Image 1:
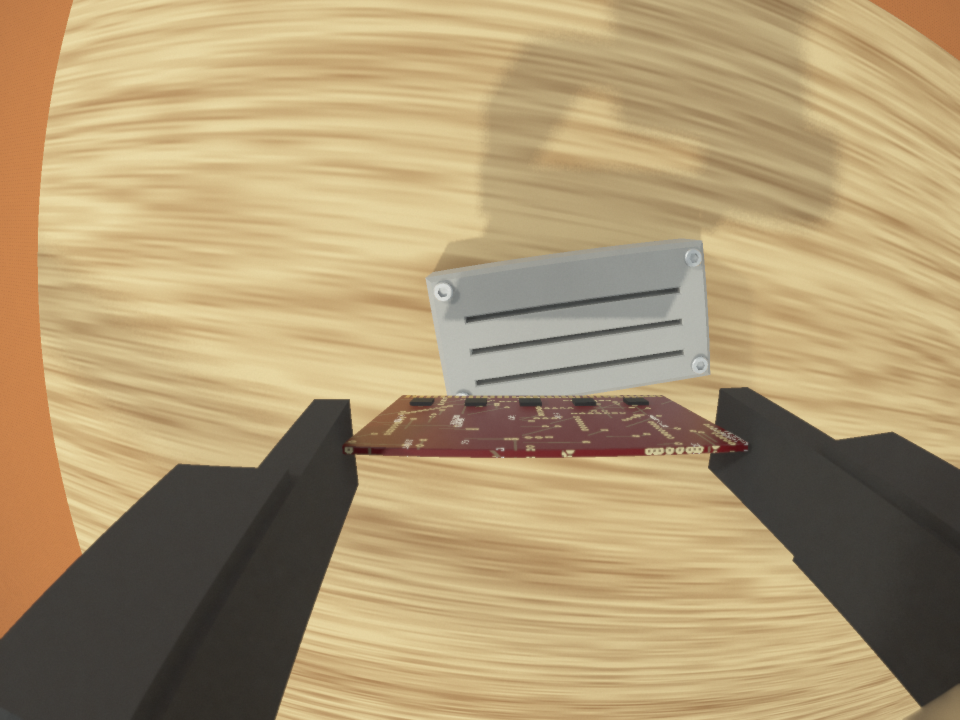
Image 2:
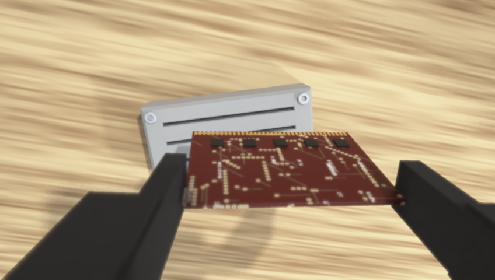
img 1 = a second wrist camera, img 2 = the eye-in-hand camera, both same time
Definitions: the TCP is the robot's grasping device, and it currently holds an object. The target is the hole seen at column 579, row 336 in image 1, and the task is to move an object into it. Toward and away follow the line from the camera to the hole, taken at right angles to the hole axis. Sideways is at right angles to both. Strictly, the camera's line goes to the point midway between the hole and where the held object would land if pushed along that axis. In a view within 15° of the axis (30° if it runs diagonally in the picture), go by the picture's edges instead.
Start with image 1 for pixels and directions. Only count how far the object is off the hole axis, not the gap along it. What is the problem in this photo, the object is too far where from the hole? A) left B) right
A

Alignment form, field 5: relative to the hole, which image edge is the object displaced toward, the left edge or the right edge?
Left edge

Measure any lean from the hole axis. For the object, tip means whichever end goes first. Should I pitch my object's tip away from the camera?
No.

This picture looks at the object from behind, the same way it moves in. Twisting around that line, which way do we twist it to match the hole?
Counterclockwise.

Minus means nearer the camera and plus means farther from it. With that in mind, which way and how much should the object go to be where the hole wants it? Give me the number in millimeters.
-1.6 mm
